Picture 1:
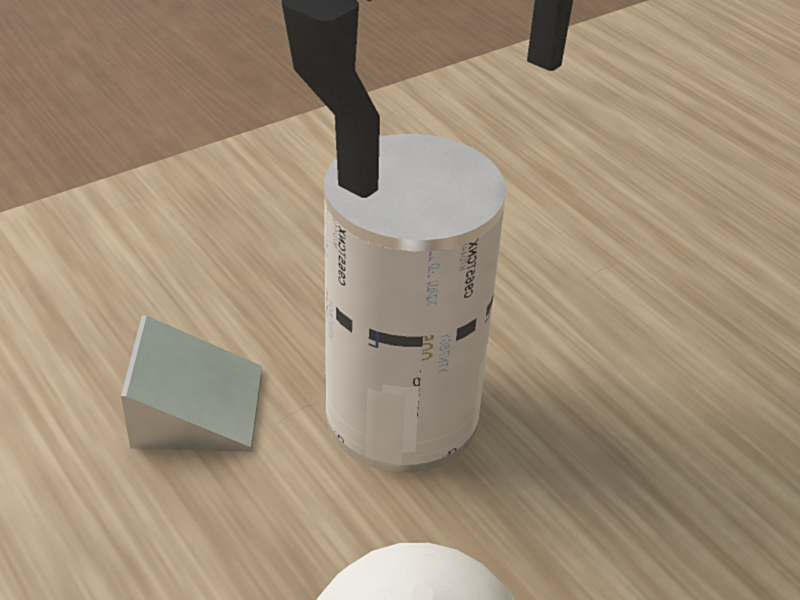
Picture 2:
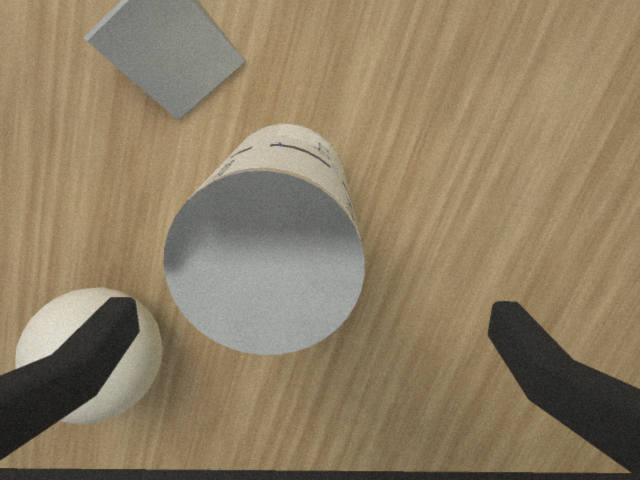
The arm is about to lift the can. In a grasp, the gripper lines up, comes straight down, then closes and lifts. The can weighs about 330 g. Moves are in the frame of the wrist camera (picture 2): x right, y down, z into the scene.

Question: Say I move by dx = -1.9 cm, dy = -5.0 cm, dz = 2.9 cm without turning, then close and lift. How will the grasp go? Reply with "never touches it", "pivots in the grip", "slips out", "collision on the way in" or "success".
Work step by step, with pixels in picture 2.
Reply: Open fingertips: (116, 161) and (407, 165)
Their height above the table: 9.9 cm
Way in: clear.
The fingers overlap it by 2.3 cm from their tips.
They meet a corner or a slope.
That's too steep for friction to hold.
Answer: slips out

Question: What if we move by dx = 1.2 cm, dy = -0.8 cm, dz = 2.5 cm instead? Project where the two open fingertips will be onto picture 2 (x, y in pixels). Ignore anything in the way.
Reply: (200, 282) and (496, 285)

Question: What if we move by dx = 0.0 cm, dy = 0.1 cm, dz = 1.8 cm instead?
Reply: (159, 309) and (469, 312)
